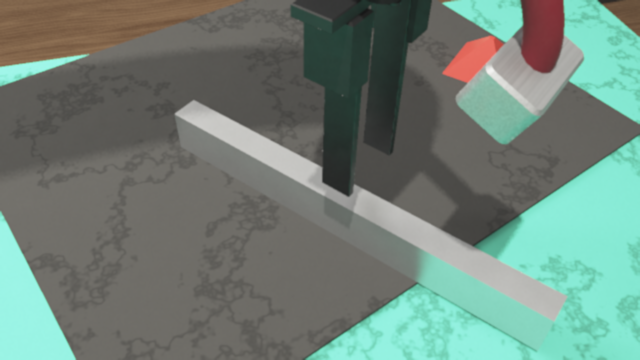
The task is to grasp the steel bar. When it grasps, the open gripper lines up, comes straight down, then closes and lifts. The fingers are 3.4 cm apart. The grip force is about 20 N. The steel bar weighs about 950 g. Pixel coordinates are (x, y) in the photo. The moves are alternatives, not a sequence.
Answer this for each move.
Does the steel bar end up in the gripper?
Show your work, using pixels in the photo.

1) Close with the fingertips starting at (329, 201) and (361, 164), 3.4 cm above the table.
Way in: clear.
Between the pads: nothing. They close 0.6 cm short of it.
Answer: No

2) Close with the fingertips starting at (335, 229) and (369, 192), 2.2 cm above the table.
Way in: clear.
The fingers overlap it by 0.7 cm from their tips.
Width at the pads: 1.7 cm
Once gripped, the pads press on it head-on.
Weight: about 950 g
Center of mass: (344, 210), 0.7 cm horizontally from the middle of where it's gripped
The pads can hold that.
Answer: Yes

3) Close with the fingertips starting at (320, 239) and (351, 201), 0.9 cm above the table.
Way in: clear.
The fingers overlap it by 1.9 cm from their tips.
Width at the pads: 1.7 cm
Once gripped, the pads press on it head-on.
Weight: about 950 g
Center of mass: (344, 210), 0.2 cm horizontally from the middle of where it's gripped
The pads can hold that.
Answer: Yes
